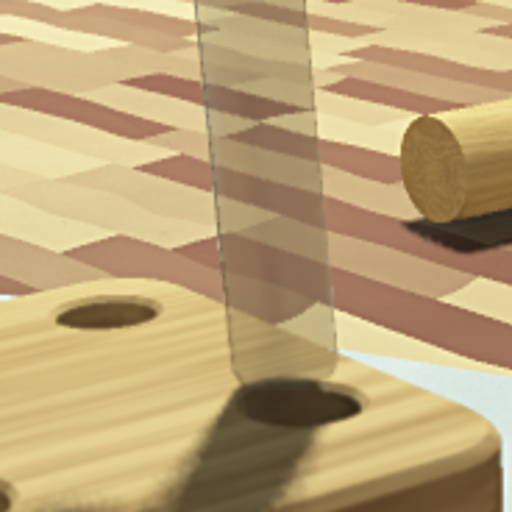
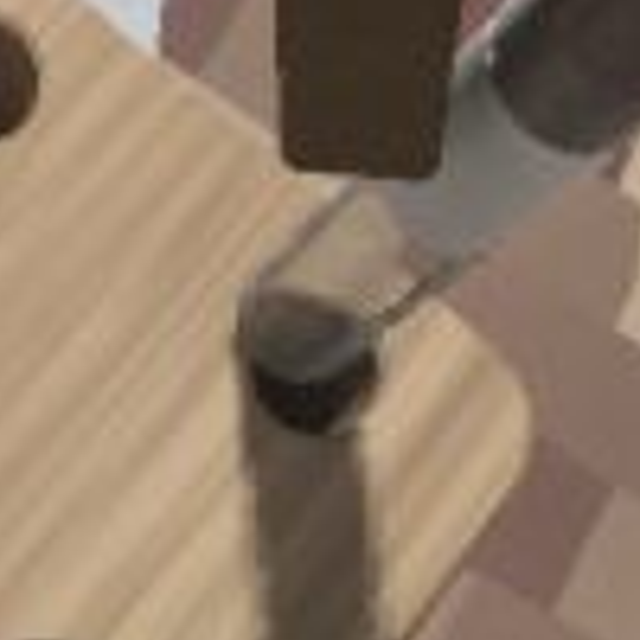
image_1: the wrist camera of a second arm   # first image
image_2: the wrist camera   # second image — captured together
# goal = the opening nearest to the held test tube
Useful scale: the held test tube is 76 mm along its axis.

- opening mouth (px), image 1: (302, 402)
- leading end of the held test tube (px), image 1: (286, 373)
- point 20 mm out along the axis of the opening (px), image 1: (293, 170)
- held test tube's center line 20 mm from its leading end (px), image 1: (263, 145)
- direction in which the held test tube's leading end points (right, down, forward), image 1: [0.10, 0.97, 0.20]
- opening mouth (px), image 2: (318, 368)
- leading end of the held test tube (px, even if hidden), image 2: (294, 324)
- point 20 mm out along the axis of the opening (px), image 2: (412, 298)
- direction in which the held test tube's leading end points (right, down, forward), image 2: [-0.23, 0.20, 0.95]
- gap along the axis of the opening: 1.4 mm
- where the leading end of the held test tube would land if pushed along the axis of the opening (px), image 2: (288, 329)
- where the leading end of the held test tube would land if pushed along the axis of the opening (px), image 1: (286, 389)

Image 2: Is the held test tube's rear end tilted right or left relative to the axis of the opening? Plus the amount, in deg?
3° left

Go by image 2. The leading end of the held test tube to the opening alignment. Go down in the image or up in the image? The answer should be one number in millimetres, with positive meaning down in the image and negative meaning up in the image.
2.8

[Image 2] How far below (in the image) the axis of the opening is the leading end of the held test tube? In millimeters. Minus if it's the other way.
-2.8

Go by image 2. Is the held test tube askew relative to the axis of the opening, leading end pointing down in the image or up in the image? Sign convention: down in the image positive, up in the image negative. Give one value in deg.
-1
